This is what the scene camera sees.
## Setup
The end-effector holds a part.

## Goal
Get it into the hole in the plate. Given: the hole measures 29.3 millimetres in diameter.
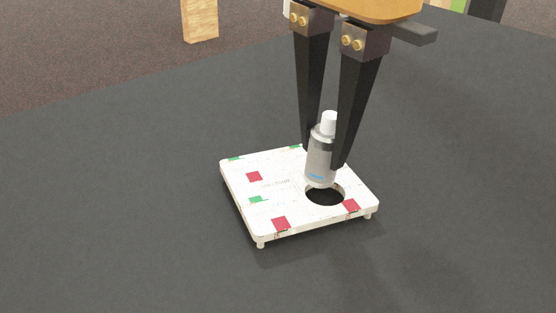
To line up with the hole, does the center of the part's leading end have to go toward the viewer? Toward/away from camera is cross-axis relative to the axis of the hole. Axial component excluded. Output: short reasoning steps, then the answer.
Leading end at (318, 179), hole at (325, 192)
Gap along the axis ≈ 6.6 mm
Pushed straight in, it lands at (317, 187)
Its miss has a component of 4.4 px away from the viewer
Scale that way ≈ 0.89 px/mm
Offset = 4.4 / 0.89 = 4.9 mm
Answer: yes
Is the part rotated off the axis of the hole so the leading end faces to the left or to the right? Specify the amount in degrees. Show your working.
Leading end at (318, 179)
50 mm back along its center line: (329, 121)
If it were straight, that would be at (325, 119)
The difference has a component of 4.7 px to the right
At about 1.56 px/mm, that's 4.7 / 1.56 = 3.0 mm
Its rear end leans asin(3.0 / 50) = 3° that way, so its leading end points to the left
Answer: left, 3°
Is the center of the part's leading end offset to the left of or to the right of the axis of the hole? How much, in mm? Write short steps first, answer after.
Leading end at (318, 179), hole at (325, 192)
Gap along the axis ≈ 6.6 mm
Pushed straight in, it lands at (317, 187)
Its miss has a component of 7.8 px to the left
Scale that way ≈ 1.41 px/mm
Offset = 7.8 / 1.41 = 5.5 mm
Answer: left, 5.5 mm
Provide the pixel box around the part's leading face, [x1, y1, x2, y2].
[305, 171, 331, 188]
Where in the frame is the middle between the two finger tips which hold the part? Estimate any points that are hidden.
(322, 158)
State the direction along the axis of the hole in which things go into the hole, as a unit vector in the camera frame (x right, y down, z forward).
[-0.03, 0.82, 0.57]
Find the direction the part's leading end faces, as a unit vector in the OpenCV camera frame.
[-0.08, 0.78, 0.62]
